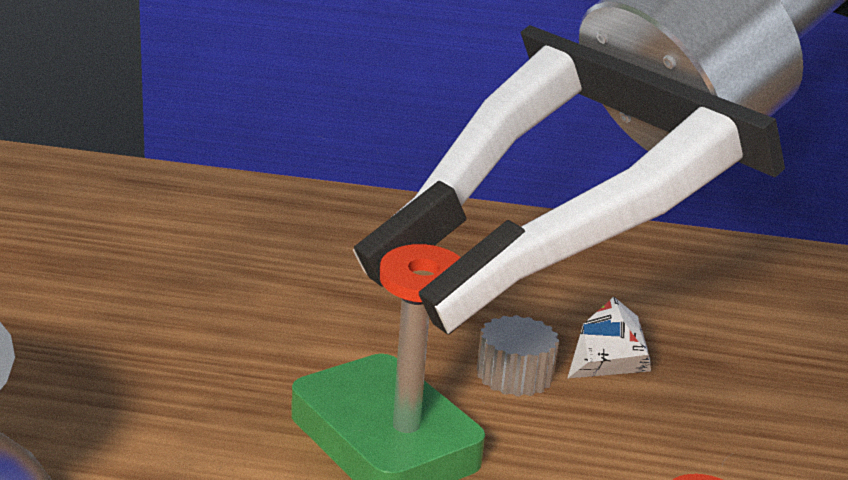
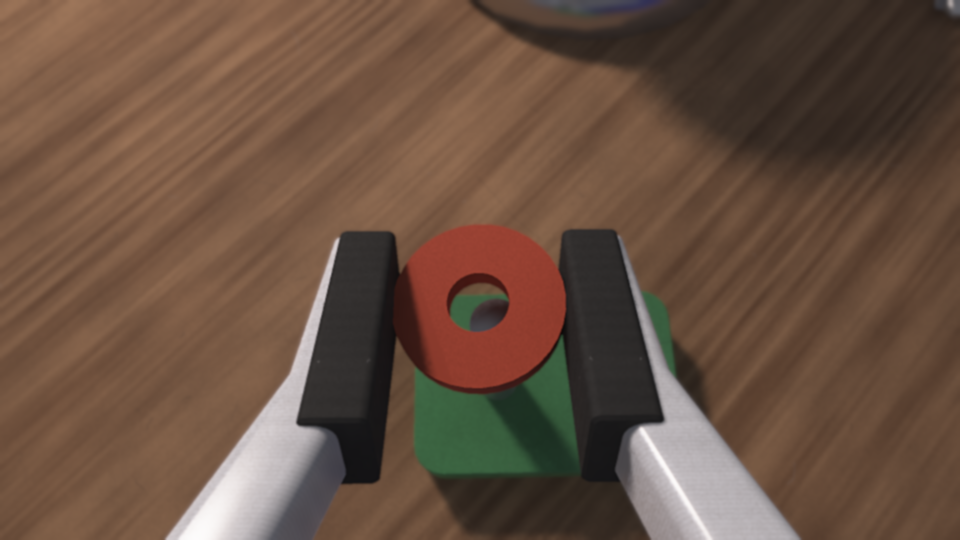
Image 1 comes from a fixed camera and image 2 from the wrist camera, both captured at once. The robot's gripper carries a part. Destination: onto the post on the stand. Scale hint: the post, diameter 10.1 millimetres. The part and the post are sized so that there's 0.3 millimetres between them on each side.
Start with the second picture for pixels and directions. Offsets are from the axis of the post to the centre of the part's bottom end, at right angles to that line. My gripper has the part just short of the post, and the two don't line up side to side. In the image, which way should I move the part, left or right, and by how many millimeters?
Right, 2.7 mm
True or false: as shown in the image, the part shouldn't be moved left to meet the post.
True
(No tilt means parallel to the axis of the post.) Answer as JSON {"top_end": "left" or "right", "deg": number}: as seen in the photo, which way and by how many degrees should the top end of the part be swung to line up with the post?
{"top_end": "right", "deg": 3.5}
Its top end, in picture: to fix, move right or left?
right
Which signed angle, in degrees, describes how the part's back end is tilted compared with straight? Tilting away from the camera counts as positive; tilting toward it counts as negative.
+2.9°
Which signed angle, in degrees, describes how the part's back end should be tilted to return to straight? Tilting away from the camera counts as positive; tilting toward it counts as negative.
-2.9°
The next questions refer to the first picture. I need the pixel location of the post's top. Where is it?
(416, 297)
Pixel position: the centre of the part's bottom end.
(423, 278)
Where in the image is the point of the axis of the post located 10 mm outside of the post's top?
(418, 272)
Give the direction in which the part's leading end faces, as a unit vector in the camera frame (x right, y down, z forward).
[-0.07, 0.86, 0.51]
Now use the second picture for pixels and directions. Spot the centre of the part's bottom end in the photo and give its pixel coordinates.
(480, 311)
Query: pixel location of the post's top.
(496, 323)
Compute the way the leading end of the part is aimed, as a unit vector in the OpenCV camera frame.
[0.09, 0.40, 0.91]
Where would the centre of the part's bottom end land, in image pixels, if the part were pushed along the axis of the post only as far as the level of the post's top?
(481, 325)
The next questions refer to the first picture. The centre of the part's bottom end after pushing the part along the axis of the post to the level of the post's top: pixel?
(421, 301)
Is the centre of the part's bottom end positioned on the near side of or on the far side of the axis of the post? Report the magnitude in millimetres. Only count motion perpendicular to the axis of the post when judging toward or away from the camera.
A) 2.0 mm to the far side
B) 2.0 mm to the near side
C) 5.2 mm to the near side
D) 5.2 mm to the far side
B
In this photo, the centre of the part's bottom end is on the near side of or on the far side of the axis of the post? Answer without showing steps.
near side
